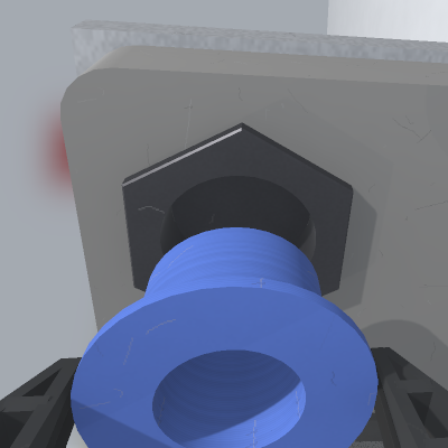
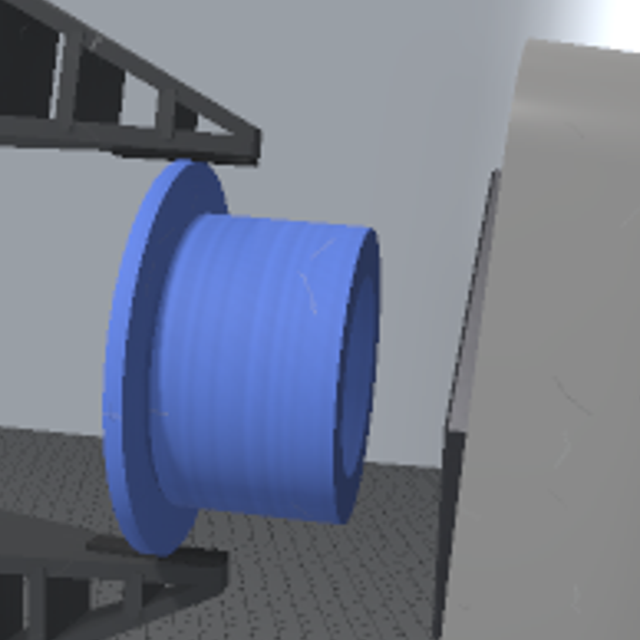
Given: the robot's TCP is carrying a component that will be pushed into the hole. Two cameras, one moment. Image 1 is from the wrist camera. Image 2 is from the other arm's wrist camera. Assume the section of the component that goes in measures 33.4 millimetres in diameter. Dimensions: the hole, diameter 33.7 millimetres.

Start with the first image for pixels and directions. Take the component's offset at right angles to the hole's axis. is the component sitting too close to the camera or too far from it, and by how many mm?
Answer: too far from the camera, 3.3 mm
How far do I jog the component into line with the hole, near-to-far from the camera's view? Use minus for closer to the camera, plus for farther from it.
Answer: -3.3 mm
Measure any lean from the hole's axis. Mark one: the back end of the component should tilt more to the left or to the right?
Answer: left
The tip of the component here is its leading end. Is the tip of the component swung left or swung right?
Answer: It's swung left.
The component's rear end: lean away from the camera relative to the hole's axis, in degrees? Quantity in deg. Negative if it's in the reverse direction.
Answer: -3
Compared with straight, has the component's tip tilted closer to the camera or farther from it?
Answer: Farther from the camera.
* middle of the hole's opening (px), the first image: (239,242)
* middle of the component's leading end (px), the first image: (235,299)
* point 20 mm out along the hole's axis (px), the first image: (232,314)
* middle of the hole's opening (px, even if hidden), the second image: (472,395)
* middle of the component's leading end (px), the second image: (359,376)
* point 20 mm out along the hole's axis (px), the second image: (293,370)
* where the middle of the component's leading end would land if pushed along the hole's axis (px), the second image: (475,392)
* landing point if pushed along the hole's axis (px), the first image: (239,254)
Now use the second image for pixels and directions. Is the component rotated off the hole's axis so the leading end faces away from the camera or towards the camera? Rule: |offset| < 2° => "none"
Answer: away
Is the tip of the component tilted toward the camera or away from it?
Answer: away
